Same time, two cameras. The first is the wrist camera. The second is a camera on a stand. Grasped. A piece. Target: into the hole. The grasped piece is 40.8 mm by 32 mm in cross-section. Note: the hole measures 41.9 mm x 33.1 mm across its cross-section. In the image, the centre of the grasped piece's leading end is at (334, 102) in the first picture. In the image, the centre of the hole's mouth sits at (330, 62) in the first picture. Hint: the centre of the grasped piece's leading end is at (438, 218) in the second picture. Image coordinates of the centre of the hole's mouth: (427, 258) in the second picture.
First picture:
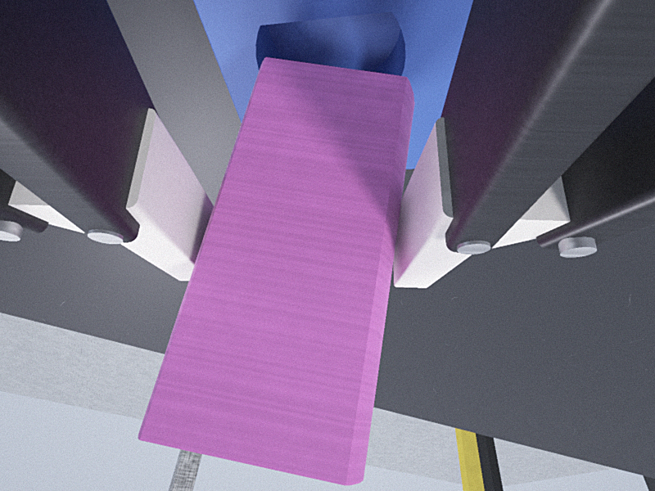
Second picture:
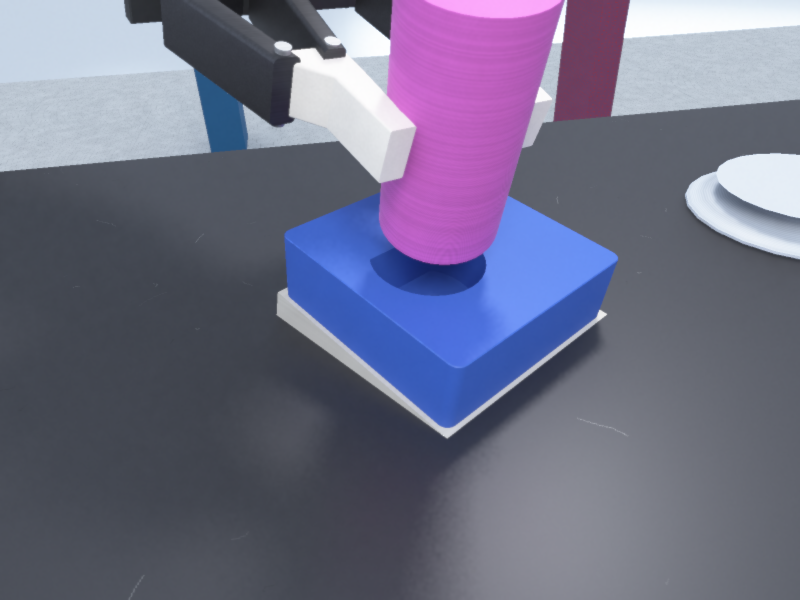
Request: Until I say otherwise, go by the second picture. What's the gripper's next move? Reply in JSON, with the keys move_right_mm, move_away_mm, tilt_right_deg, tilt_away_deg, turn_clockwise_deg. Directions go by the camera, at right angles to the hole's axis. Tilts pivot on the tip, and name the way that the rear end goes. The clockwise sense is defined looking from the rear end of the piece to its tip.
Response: {"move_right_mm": -1.9, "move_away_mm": -1.0, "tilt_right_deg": -2, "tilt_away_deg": 13, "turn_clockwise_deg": -8}
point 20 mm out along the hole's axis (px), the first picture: (325, 109)
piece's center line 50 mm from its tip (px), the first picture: (292, 284)
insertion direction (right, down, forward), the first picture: [0.06, -0.84, 0.54]
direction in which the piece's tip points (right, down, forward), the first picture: [0.19, -0.91, 0.36]
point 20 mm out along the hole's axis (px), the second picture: (433, 210)
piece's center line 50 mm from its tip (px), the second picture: (460, 91)
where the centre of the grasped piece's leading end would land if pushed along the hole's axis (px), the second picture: (433, 257)
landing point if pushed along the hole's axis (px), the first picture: (337, 65)
